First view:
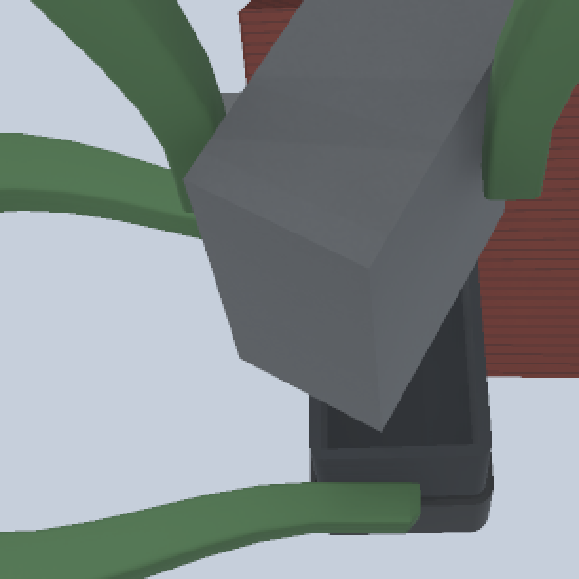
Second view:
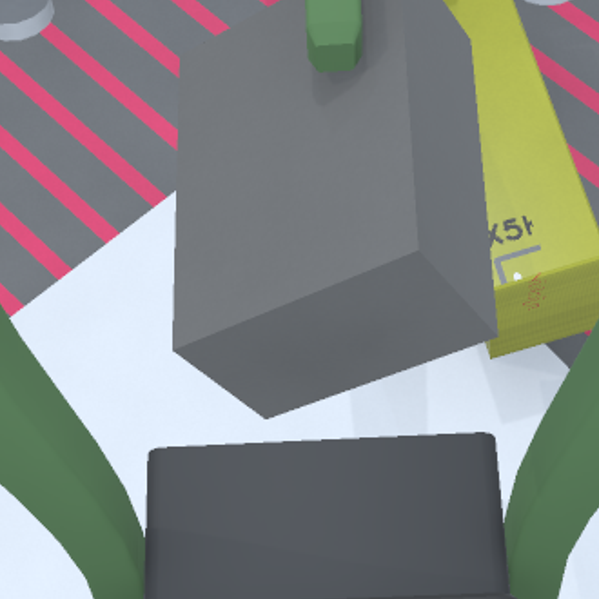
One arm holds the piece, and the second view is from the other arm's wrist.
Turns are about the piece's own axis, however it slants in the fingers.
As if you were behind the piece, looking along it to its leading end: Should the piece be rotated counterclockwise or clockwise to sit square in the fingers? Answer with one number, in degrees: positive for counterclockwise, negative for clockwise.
30
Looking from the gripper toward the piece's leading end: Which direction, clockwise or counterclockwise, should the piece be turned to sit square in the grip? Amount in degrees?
Counterclockwise, 30°
